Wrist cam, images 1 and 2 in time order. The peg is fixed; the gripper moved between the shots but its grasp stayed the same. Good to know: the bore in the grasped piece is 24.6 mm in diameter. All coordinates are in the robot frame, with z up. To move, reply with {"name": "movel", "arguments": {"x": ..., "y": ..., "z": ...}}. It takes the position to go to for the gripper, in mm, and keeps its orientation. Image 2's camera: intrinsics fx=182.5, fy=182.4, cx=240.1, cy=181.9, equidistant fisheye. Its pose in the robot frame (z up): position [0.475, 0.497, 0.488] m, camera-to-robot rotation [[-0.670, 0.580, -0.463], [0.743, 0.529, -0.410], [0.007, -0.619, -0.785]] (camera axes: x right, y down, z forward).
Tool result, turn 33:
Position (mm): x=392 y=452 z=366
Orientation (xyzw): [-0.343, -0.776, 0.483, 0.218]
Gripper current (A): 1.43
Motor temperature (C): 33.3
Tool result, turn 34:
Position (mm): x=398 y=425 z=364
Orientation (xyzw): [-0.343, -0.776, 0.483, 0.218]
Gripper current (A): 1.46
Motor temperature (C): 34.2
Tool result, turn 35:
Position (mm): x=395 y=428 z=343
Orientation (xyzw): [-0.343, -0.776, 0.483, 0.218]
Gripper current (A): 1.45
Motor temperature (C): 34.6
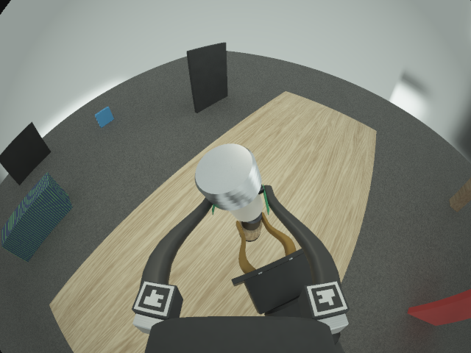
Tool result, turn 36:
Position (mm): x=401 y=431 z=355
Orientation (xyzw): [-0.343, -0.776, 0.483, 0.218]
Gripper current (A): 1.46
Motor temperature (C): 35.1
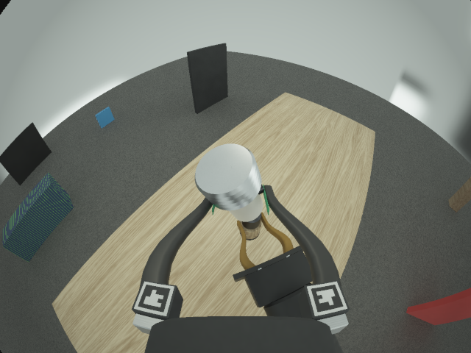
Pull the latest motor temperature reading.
35.1 C

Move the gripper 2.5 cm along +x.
{"name": "movel", "arguments": {"x": 426, "y": 431, "z": 355}}

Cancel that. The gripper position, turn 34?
x=398 y=425 z=364
